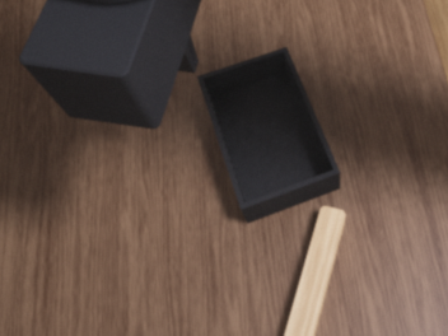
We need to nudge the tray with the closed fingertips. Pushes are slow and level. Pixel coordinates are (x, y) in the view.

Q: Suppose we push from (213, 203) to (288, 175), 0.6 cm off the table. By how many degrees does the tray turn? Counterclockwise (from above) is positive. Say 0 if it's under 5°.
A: 34
